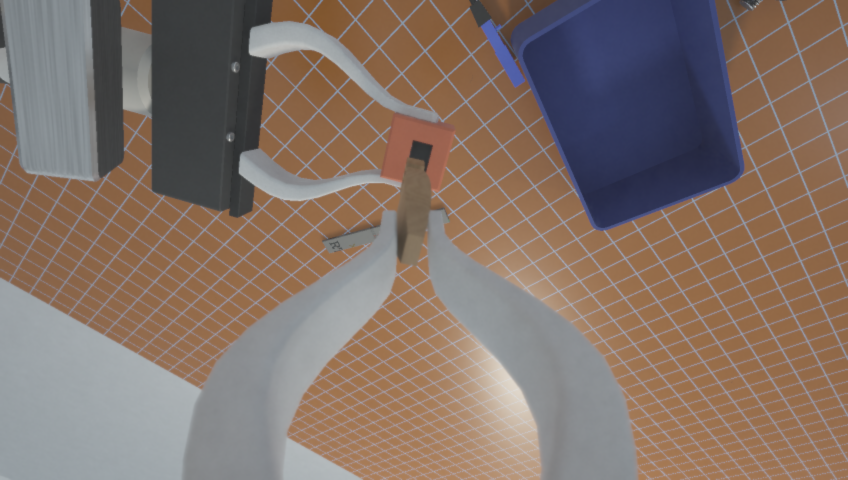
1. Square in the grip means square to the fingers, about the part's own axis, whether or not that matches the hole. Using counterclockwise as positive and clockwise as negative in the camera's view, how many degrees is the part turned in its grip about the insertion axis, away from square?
-13°
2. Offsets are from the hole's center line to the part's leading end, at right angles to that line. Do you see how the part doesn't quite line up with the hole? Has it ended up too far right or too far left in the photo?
It's ended up too far left.
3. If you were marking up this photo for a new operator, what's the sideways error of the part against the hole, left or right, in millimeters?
Left, 2.6 mm
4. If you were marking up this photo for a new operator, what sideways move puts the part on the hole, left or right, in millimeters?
Right, 2.6 mm
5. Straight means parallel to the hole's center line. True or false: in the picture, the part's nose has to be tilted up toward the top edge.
False
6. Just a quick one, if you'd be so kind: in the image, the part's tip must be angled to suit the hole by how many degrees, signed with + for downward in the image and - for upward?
+7°
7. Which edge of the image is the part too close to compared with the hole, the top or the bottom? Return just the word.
bottom
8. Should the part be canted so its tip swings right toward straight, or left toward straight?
Right
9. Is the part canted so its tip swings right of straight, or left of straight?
Left
